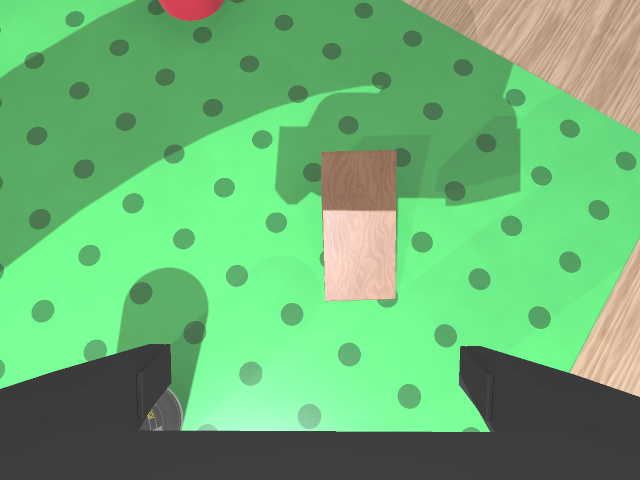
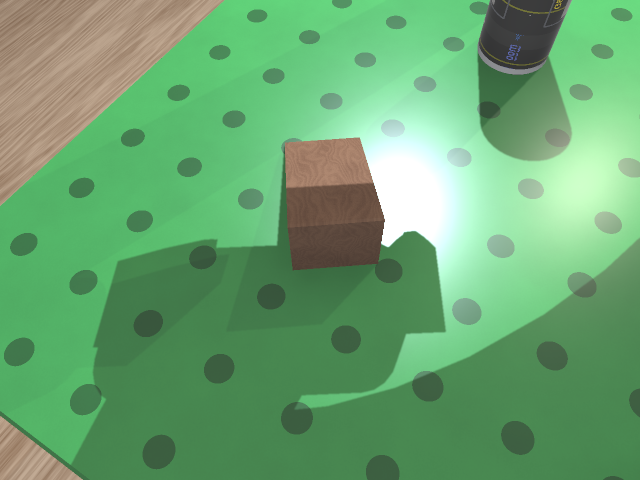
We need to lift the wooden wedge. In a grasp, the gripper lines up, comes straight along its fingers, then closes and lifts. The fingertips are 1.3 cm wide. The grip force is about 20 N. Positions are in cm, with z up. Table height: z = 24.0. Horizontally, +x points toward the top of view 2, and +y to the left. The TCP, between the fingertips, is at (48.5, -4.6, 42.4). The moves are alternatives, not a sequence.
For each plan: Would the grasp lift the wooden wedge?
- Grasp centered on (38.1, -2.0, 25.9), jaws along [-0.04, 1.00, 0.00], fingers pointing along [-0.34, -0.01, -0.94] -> Yes.
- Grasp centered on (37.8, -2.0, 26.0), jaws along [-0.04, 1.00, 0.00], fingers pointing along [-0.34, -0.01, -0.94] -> Yes.
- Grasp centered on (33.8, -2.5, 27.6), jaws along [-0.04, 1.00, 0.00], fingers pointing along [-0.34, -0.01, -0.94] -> Yes.
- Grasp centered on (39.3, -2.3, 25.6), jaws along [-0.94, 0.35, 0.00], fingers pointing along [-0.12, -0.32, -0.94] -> No.
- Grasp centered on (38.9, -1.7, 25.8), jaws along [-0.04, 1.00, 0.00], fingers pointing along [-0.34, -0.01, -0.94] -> Yes.
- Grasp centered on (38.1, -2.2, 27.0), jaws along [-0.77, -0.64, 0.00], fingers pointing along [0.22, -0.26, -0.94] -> No.
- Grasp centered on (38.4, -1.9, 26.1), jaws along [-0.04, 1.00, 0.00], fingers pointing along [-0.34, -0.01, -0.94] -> Yes.
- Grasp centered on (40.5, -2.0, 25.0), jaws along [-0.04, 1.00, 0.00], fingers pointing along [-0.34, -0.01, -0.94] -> Yes.
